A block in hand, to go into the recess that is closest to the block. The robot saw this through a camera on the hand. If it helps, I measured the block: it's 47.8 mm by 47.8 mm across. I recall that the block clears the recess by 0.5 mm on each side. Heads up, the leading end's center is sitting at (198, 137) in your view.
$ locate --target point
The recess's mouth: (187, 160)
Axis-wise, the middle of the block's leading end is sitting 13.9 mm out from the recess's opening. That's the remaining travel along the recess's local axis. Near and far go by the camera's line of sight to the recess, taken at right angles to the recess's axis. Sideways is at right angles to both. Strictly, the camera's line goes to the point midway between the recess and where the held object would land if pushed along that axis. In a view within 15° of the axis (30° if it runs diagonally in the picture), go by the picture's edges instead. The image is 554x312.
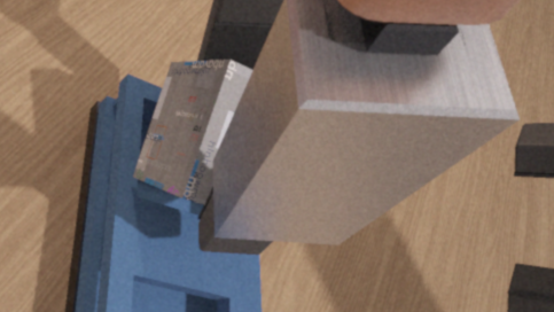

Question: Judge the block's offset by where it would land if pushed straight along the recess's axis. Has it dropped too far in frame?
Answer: No

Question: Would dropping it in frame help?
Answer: Yes

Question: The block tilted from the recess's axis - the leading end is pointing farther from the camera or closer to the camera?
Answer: Farther

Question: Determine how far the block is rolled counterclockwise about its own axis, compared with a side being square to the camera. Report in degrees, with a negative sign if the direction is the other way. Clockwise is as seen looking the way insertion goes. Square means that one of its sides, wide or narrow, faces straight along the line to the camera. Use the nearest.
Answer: -6.8

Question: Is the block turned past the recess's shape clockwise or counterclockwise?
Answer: counterclockwise

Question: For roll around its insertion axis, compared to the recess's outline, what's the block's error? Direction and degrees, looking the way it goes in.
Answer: Counterclockwise 1.9°

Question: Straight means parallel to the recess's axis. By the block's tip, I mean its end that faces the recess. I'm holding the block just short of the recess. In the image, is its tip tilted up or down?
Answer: Up

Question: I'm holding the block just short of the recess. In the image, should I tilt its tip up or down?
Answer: Down

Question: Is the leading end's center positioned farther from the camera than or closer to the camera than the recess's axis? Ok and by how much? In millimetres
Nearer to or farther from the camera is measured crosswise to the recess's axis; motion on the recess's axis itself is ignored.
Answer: 0.6 mm closer

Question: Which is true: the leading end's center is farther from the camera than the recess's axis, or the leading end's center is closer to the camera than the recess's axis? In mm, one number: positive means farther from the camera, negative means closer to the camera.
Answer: -0.6

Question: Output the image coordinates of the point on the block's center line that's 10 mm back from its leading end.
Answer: (212, 140)

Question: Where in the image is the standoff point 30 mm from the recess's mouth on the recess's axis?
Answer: (233, 131)

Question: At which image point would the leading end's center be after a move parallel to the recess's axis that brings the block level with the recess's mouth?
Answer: (179, 150)
